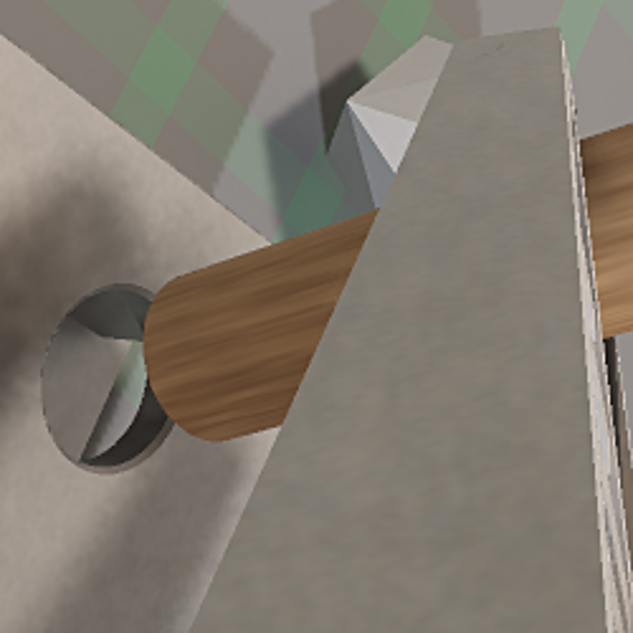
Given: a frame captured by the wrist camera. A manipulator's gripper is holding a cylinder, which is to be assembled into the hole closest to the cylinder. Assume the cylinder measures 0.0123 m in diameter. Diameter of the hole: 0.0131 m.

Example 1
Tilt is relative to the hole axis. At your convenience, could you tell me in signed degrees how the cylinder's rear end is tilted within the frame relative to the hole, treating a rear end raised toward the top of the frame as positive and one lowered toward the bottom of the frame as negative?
+16°
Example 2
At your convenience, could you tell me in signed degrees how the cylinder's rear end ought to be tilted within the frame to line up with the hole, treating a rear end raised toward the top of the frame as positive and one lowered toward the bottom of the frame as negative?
-16°
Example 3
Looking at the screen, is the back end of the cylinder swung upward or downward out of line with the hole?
upward
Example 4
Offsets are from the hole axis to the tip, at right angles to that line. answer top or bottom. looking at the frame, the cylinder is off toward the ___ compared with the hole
top
